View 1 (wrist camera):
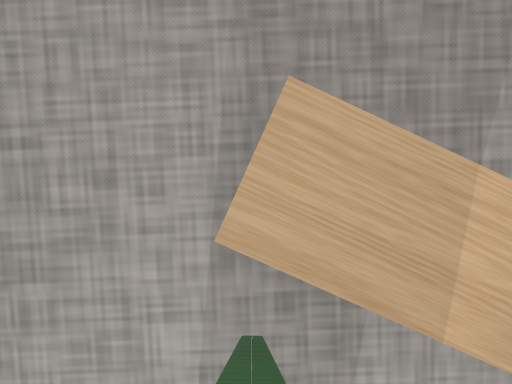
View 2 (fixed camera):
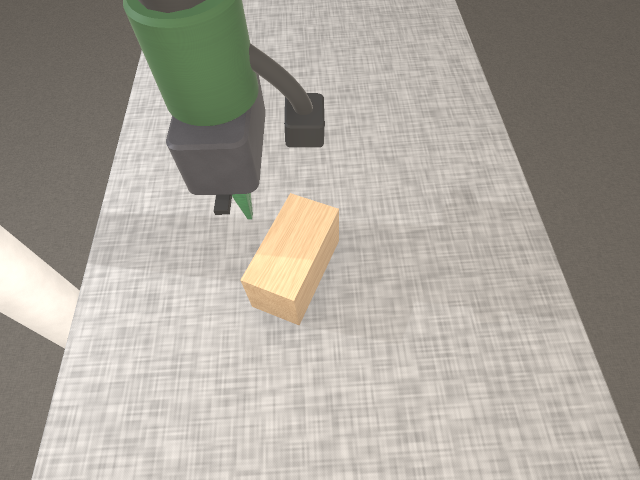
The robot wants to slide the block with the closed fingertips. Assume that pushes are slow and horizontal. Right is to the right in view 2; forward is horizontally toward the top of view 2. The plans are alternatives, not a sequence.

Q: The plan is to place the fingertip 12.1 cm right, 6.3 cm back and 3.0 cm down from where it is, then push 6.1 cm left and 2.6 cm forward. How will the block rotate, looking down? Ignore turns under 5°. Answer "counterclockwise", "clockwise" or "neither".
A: counterclockwise

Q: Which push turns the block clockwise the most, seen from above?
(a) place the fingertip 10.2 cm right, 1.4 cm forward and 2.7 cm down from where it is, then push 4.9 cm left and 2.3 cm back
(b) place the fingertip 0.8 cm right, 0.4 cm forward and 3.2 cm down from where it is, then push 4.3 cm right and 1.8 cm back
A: (b)

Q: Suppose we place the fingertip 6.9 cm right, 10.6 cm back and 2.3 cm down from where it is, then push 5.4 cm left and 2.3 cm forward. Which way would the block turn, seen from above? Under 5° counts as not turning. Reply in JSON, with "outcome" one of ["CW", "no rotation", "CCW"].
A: {"outcome": "CW"}

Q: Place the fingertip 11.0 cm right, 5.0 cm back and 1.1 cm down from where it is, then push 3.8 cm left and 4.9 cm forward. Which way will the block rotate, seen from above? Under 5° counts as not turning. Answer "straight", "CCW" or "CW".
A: CCW

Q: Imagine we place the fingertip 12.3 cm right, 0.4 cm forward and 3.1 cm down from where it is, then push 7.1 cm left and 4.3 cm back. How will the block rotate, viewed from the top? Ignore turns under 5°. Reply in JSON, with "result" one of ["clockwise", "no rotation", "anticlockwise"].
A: {"result": "anticlockwise"}

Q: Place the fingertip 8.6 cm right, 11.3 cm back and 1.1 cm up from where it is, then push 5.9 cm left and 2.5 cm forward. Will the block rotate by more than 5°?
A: Yes.
